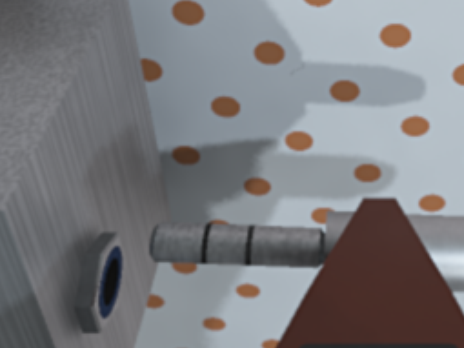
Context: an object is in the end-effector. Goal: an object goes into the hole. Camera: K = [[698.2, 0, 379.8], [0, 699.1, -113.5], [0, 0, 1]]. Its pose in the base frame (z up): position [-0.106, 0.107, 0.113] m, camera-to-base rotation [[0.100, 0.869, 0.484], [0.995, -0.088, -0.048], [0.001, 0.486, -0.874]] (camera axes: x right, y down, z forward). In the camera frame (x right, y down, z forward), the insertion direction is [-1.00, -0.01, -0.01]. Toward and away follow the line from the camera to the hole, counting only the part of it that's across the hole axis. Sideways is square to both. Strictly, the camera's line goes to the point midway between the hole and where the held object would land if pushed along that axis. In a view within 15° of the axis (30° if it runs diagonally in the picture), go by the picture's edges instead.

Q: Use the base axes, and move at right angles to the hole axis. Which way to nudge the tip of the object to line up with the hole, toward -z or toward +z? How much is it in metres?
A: 0.0075 m +z
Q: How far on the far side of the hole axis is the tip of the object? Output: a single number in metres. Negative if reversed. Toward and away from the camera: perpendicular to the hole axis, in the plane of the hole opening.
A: 0.0045
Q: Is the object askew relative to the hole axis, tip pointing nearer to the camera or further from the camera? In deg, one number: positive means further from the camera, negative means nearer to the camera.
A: -3
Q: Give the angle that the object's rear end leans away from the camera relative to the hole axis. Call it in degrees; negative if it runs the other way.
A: 3
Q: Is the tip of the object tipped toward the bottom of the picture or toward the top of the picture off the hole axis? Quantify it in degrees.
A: 1° up
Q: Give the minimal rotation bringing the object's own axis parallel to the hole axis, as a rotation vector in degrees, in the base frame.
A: [0, 0, 3]
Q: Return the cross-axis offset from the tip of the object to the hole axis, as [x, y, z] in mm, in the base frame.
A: [-0.5, 0.1, 7.5]
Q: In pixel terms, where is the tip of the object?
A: (152, 241)
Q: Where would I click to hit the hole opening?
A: (110, 281)
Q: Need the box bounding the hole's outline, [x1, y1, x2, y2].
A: [102, 257, 118, 305]
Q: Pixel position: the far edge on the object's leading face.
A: (155, 241)
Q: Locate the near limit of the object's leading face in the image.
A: (150, 241)
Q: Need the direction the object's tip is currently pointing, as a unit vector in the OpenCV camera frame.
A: [-1.00, -0.06, -0.04]
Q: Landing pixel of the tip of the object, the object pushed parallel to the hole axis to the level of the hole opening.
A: (125, 241)
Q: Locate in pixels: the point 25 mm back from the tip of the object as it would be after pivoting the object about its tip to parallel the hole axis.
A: (296, 242)
